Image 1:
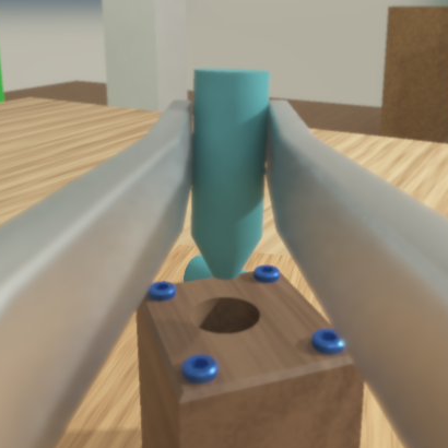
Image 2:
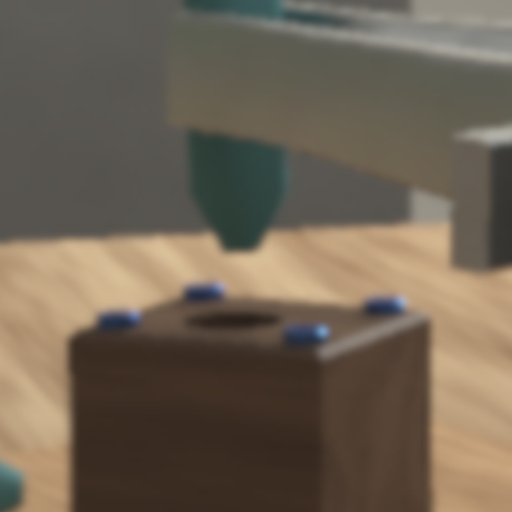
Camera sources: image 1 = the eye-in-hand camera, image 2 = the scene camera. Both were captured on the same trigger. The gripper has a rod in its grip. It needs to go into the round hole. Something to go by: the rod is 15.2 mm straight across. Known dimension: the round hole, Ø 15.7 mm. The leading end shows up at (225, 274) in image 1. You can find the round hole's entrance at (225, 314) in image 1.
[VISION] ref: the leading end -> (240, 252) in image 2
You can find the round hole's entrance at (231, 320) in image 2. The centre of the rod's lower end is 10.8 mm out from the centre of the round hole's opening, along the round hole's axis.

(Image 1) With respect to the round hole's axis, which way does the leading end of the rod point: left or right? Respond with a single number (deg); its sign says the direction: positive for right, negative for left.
-2
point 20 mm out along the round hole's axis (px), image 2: (230, 190)
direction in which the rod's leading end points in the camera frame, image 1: [-0.03, 0.98, 0.18]
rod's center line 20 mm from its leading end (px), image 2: (236, 120)
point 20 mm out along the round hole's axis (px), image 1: (224, 230)
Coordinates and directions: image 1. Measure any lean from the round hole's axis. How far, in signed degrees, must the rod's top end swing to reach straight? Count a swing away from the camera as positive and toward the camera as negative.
-4°
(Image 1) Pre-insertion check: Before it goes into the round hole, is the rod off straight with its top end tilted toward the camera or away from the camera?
Its top end is tilted 4° away from the camera.
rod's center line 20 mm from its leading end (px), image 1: (228, 184)
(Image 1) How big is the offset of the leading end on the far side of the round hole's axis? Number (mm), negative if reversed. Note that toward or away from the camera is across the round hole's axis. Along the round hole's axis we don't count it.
-2.2
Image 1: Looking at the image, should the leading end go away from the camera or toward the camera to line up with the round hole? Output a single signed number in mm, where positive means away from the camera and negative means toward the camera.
+2.2
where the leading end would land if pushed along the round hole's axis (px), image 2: (241, 322)
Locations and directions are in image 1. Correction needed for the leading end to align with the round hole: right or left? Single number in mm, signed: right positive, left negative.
0.0
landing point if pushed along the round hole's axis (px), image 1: (225, 319)
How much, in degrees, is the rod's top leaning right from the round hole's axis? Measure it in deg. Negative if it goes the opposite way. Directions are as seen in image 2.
-1
